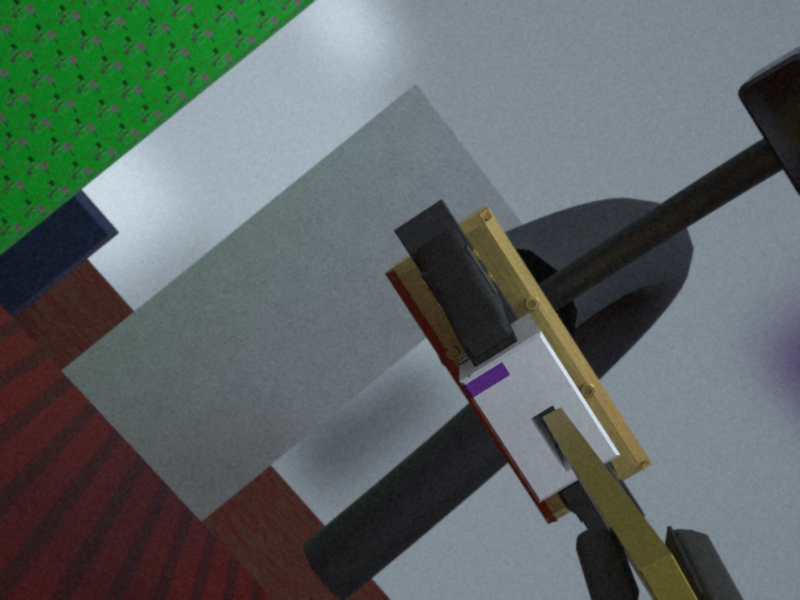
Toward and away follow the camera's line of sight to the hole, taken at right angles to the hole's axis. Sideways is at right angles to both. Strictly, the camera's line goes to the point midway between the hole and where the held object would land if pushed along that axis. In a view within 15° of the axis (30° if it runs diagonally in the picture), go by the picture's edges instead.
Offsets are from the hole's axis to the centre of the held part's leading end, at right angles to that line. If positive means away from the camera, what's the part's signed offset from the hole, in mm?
-3.0 mm
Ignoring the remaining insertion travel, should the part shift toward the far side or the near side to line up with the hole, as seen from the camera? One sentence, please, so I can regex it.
It should shift toward the far side.
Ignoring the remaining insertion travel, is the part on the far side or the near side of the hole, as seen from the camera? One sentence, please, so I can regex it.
It is on the near side.
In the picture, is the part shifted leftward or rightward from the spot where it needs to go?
It's shifted rightward.
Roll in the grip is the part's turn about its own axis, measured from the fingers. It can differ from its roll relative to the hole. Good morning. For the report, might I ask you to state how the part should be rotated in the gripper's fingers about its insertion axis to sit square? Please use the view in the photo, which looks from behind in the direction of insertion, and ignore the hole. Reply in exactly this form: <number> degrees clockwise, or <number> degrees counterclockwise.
30 degrees clockwise
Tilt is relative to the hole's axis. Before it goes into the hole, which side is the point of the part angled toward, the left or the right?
It's angled toward the left.
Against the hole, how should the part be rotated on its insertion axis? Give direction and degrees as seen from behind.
Anticlockwise 3°
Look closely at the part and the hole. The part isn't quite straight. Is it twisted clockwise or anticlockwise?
clockwise
